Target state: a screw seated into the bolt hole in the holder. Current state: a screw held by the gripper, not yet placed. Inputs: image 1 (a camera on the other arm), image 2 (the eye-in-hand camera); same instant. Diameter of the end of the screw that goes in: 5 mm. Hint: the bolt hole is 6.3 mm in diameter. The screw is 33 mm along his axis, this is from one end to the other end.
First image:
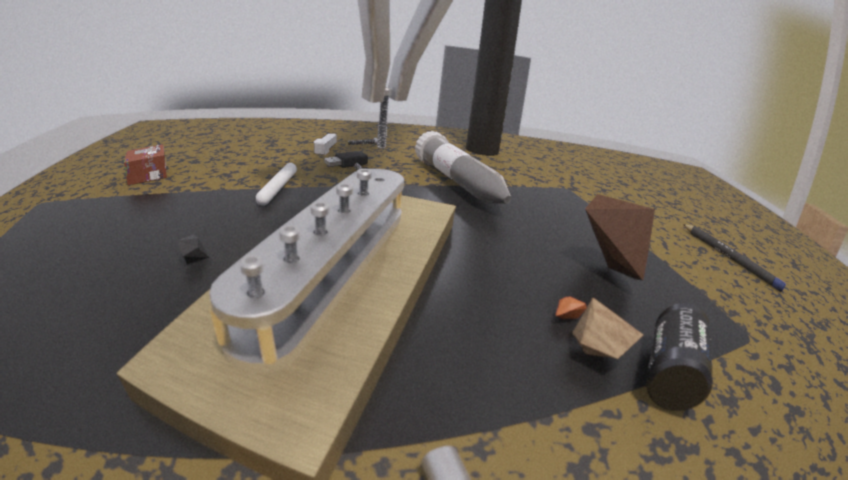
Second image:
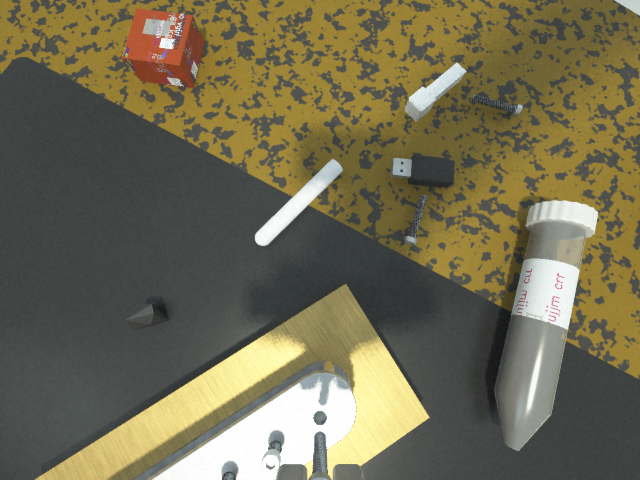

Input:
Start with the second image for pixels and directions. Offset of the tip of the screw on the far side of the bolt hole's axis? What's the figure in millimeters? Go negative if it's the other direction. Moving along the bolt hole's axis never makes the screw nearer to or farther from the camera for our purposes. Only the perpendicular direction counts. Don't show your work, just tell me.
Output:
-0.4
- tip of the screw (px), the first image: [381, 146]
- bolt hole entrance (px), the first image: [379, 179]
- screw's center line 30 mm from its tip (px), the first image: [384, 93]
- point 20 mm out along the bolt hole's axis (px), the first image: [381, 145]
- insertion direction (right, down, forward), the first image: [-0.10, 0.88, 0.47]
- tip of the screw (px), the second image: [320, 437]
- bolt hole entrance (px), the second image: [320, 418]
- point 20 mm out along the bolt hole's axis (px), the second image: [320, 439]
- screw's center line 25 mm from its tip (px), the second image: [320, 476]
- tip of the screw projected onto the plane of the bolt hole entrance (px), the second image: [320, 417]
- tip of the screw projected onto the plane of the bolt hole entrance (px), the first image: [379, 179]
